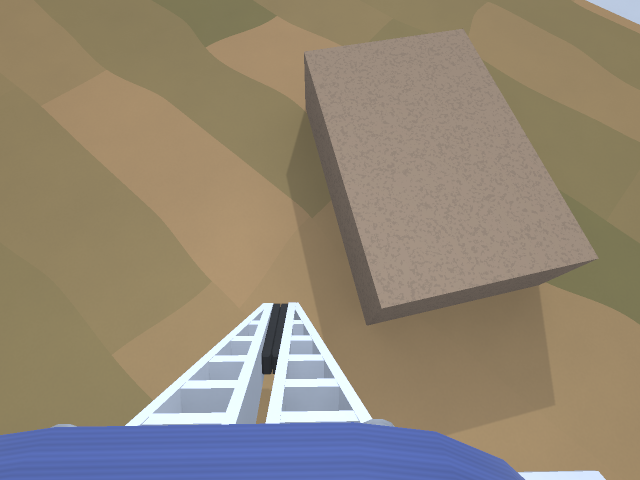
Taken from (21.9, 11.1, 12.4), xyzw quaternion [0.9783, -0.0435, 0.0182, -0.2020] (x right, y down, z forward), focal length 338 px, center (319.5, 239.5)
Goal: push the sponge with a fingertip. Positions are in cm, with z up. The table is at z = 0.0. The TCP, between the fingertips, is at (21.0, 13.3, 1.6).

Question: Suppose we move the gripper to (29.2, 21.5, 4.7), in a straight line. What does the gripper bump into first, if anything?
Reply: The sponge

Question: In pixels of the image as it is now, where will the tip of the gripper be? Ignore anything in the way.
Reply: (504, 32)

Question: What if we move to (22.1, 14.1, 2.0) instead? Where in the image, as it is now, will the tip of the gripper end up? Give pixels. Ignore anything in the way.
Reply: (312, 280)

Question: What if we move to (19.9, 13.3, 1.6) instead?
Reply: (244, 314)
